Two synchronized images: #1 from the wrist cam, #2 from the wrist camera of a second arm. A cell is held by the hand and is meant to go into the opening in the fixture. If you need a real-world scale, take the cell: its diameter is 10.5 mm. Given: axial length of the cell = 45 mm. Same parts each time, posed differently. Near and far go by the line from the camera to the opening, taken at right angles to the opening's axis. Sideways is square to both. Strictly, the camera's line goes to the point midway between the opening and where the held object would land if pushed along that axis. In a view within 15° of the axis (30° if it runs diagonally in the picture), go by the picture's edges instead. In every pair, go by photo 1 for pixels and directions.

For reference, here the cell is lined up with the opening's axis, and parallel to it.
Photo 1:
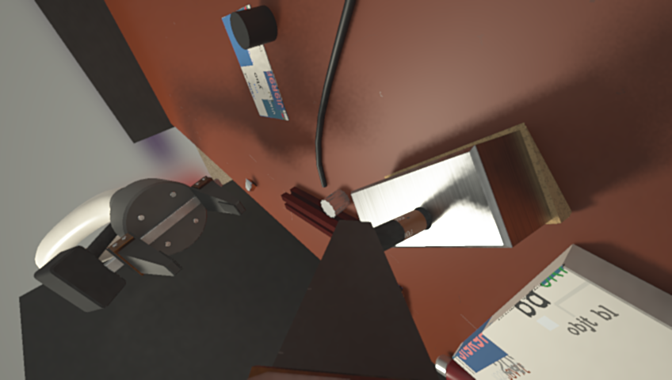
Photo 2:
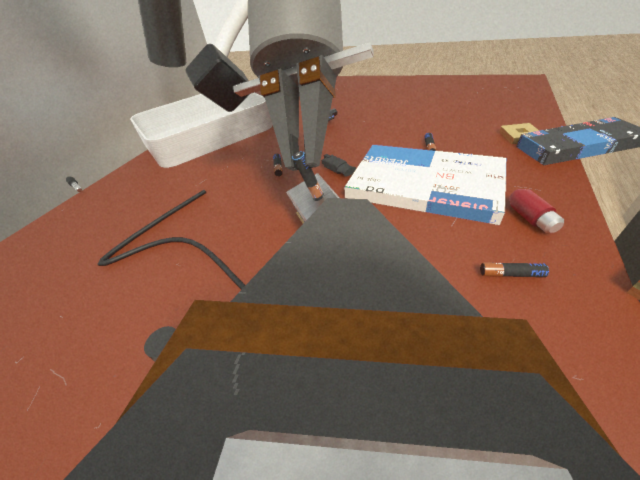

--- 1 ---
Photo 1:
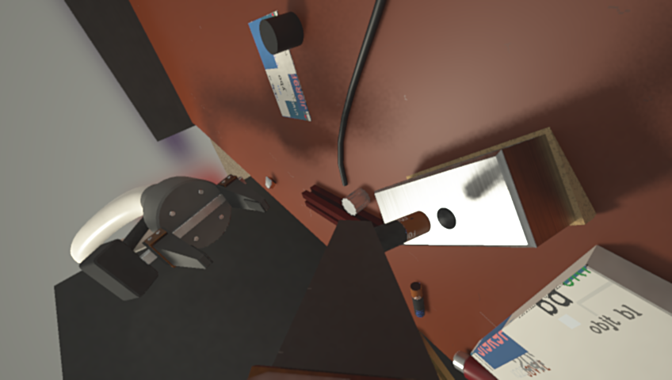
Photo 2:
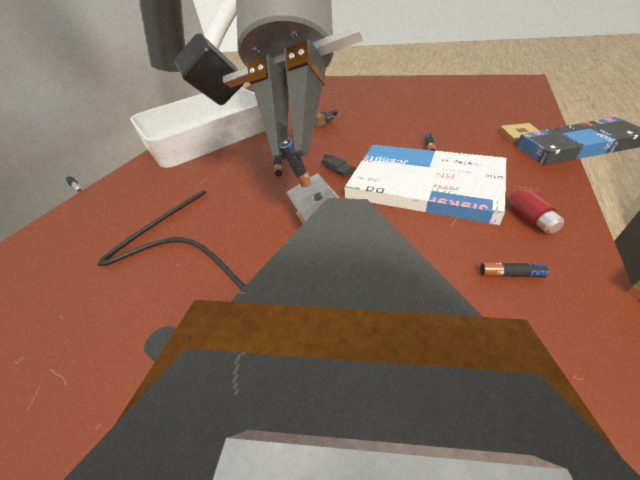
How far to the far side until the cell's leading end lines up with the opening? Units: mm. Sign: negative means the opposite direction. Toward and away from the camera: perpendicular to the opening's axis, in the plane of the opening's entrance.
+4.2
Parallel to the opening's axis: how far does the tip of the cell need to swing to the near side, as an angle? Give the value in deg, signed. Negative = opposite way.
-3
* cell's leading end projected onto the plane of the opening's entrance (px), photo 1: [448, 209]

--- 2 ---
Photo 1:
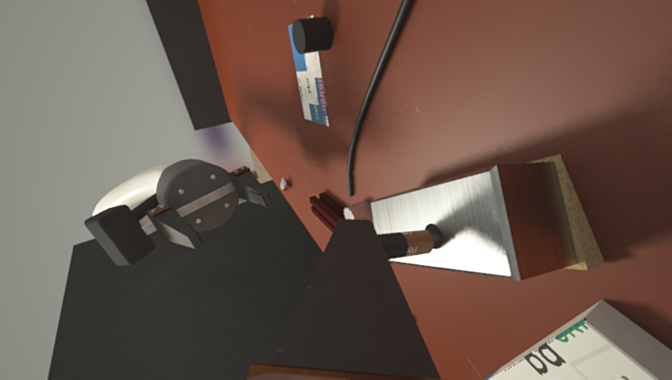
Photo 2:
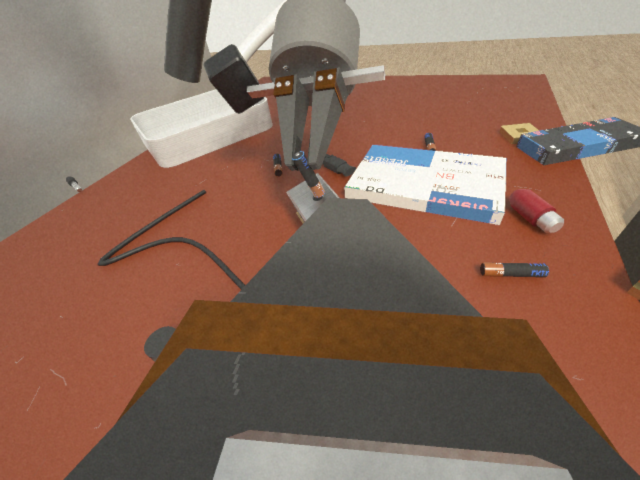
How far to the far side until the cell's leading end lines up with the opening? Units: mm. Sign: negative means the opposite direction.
-1.5
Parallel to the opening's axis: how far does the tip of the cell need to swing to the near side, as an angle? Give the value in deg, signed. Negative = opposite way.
+1
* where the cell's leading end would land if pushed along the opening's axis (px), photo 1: [431, 240]

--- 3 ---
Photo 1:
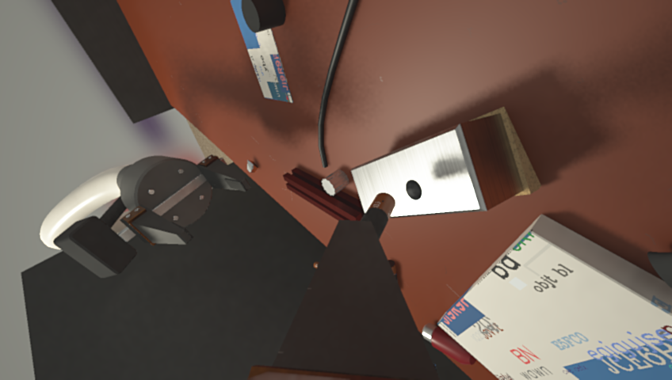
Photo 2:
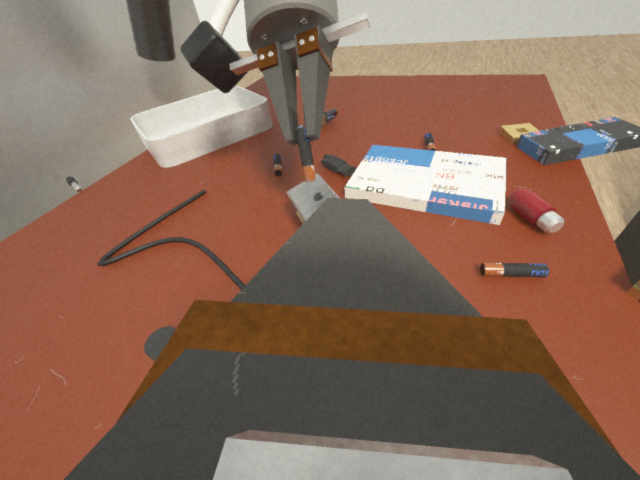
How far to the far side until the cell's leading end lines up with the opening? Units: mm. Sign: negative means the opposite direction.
0.0
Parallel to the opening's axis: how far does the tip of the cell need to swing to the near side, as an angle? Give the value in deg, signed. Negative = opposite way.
+22
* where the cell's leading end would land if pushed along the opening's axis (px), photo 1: [413, 190]
